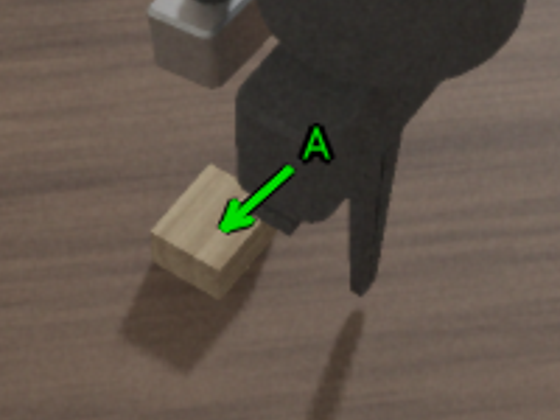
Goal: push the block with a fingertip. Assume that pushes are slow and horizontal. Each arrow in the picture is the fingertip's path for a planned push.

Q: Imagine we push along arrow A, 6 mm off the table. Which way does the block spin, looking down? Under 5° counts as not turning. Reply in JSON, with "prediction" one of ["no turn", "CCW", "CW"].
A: {"prediction": "no turn"}
